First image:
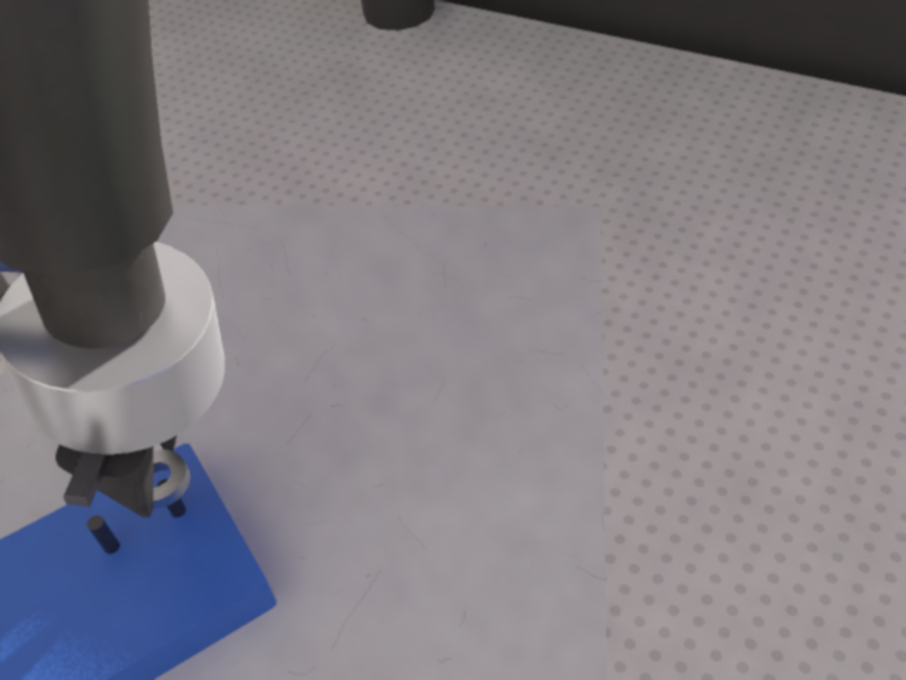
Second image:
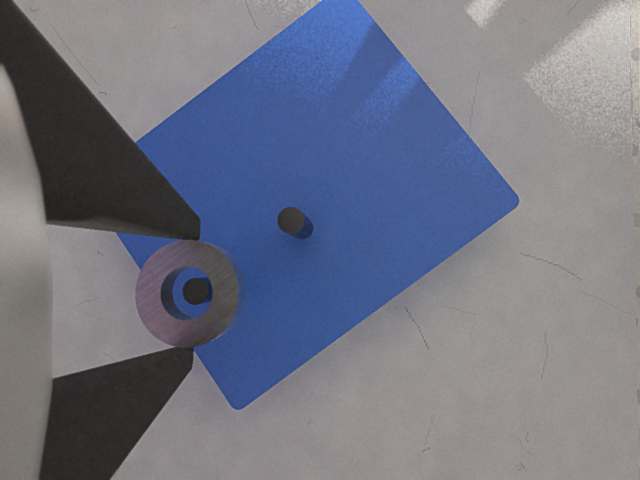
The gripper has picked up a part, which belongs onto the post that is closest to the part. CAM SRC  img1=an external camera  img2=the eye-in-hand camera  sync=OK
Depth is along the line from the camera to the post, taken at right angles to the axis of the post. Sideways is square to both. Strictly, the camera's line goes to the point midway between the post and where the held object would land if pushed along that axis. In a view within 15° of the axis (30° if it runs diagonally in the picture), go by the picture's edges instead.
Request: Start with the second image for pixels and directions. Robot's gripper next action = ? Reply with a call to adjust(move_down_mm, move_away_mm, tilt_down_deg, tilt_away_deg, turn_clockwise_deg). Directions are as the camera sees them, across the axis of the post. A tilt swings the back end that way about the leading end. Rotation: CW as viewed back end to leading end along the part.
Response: adjust(-0.2, 1.3, 0, 0, 0)

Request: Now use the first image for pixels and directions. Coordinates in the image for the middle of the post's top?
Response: (164, 485)

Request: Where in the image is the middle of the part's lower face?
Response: (160, 483)

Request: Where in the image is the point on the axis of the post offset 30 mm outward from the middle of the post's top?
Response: (143, 447)

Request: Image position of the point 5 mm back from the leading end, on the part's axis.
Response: (156, 477)

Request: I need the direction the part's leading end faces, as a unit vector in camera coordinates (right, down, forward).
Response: [0.07, 0.67, 0.74]

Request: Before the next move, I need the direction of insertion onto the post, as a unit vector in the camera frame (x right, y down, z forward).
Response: [0.07, 0.66, 0.74]

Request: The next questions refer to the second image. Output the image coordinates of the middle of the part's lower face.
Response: (197, 291)

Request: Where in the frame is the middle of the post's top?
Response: (195, 291)

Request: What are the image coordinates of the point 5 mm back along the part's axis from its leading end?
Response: (189, 292)

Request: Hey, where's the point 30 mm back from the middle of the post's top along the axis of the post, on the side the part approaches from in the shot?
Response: (135, 299)

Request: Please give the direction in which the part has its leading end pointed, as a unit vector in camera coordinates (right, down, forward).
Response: [0.09, 0.08, 0.99]

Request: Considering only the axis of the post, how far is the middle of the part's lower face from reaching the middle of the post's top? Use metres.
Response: 0.0020 m

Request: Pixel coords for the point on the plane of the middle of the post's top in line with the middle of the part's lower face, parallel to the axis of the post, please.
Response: (199, 291)

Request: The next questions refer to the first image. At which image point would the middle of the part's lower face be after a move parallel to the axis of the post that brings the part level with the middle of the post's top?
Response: (161, 485)

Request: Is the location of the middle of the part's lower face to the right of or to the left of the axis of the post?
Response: left

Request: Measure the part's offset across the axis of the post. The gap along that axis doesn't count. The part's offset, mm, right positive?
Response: -1.1 mm
